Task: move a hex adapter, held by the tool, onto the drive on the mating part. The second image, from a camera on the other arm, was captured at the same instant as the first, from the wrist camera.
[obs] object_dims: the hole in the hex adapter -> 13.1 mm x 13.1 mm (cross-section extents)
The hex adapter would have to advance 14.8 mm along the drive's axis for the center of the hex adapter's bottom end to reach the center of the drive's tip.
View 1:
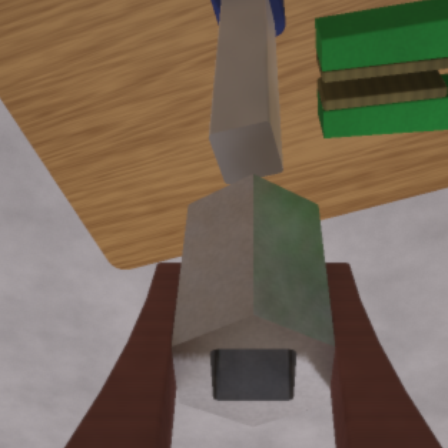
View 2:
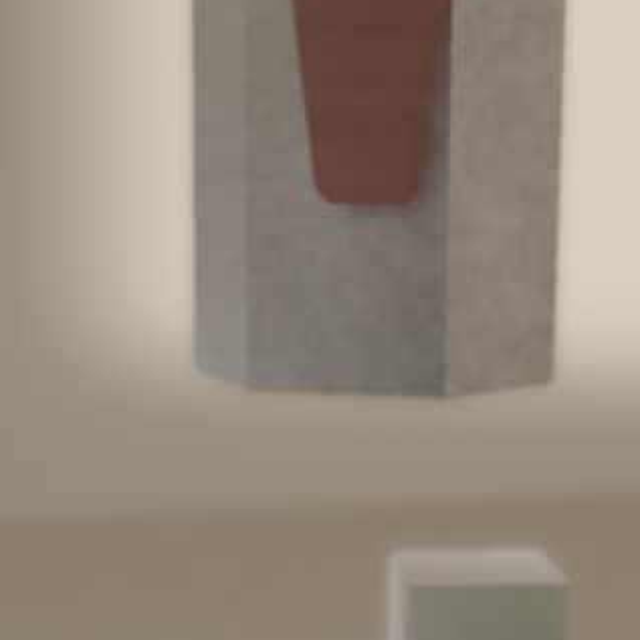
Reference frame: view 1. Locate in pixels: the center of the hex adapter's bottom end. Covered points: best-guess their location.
(253, 232)
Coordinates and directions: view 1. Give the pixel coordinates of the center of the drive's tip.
(246, 154)
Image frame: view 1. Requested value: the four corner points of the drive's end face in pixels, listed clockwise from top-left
(207, 134), (269, 120), (284, 172), (225, 185)
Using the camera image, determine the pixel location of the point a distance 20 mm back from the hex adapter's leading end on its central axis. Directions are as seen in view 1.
(253, 306)
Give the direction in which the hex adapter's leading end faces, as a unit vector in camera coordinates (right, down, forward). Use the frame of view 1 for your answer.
[0.00, -0.68, 0.74]
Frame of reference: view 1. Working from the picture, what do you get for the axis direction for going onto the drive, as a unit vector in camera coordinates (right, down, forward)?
[0.00, -0.68, 0.74]
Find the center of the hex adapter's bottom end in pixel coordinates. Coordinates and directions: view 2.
(372, 378)
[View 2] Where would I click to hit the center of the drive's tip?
(476, 566)
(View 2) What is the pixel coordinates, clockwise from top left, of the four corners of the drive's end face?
(388, 550), (539, 549), (571, 583), (406, 585)
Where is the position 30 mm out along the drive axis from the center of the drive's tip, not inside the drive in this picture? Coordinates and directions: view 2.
(486, 181)
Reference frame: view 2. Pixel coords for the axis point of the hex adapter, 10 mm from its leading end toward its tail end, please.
(373, 247)
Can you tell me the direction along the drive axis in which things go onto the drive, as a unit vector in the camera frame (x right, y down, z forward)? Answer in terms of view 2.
[-0.03, 0.98, 0.19]
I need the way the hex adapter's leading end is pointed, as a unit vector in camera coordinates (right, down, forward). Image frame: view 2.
[-0.03, 0.98, 0.19]
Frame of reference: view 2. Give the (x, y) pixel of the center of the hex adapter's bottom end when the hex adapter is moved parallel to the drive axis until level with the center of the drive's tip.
(369, 565)
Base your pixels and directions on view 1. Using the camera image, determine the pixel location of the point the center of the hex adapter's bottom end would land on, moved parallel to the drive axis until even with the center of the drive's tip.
(253, 187)
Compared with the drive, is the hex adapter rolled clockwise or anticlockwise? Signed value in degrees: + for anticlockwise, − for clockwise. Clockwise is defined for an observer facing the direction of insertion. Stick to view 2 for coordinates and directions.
-15
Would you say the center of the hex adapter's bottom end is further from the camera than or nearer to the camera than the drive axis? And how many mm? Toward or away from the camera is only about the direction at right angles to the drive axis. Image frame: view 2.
0 mm
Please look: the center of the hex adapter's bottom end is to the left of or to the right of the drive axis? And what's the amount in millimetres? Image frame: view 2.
8 mm left
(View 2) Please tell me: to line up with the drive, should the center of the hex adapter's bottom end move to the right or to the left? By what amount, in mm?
8 mm right
